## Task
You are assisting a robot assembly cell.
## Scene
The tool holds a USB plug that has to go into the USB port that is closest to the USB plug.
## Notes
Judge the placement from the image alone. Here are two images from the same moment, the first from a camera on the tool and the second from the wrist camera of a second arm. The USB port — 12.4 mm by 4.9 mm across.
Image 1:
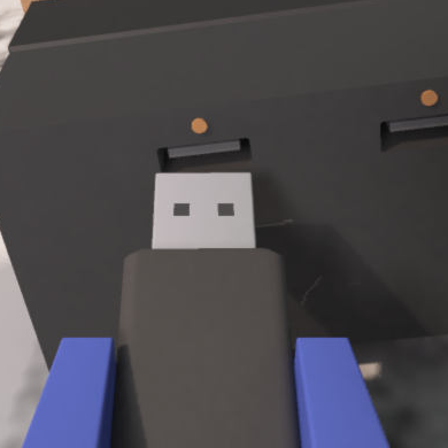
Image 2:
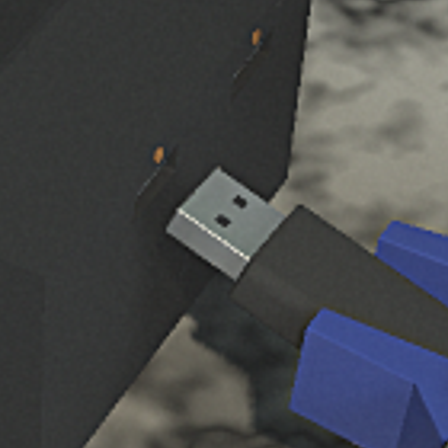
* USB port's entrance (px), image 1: (205, 158)
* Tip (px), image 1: (203, 182)
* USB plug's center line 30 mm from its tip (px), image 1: (205, 424)
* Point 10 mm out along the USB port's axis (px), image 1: (205, 204)
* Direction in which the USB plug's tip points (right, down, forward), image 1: [0.00, -0.73, 0.68]
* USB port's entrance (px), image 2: (155, 183)
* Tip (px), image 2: (190, 198)
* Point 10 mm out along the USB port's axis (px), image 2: (221, 209)
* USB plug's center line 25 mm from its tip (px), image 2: (341, 305)
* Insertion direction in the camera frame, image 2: [-0.85, -0.39, 0.36]
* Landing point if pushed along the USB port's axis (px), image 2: (154, 184)
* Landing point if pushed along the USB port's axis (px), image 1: (203, 158)
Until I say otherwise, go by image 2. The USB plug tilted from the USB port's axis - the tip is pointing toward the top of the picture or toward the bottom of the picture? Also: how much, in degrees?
Up, 13.9°
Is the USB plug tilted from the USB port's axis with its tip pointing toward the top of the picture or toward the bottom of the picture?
Up
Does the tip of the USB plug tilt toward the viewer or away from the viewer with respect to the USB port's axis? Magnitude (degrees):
Toward, 10.9°
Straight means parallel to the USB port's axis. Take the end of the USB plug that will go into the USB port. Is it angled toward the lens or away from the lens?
Toward the lens
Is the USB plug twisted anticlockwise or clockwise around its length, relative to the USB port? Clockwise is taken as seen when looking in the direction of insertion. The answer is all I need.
Clockwise
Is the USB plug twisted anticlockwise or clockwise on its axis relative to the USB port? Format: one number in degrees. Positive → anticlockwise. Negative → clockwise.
-7.8
